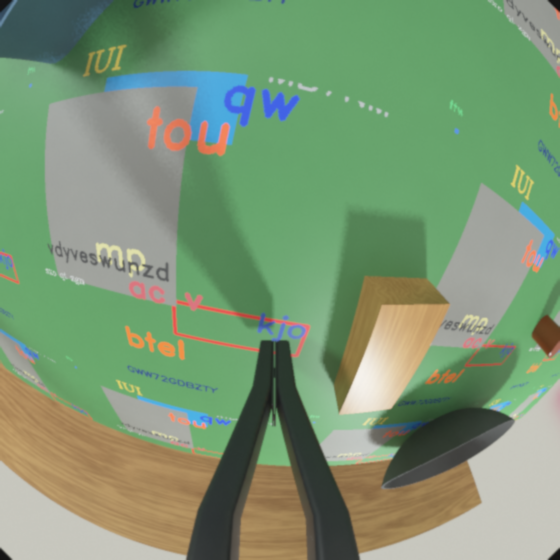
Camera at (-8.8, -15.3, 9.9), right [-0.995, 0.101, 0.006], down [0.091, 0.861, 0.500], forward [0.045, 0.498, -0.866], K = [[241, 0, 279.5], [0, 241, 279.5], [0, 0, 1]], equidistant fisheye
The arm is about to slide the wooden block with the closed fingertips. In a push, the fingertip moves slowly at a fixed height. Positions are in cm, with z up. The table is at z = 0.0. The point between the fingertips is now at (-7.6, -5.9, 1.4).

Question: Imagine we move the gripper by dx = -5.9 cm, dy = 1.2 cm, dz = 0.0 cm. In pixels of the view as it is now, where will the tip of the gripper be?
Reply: (379, 356)

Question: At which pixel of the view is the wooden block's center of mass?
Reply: (382, 355)

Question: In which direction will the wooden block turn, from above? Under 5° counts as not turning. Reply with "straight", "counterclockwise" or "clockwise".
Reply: straight
